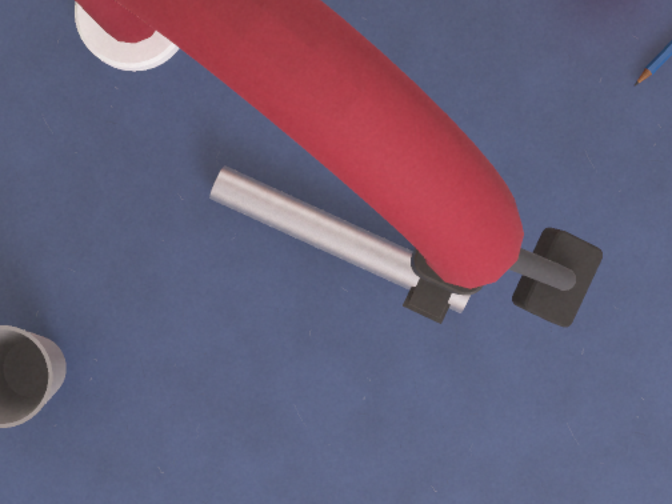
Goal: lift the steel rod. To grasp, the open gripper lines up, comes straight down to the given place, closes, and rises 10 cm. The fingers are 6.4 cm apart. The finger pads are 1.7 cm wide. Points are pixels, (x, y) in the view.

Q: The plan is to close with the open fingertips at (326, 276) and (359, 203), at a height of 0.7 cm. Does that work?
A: Yes.
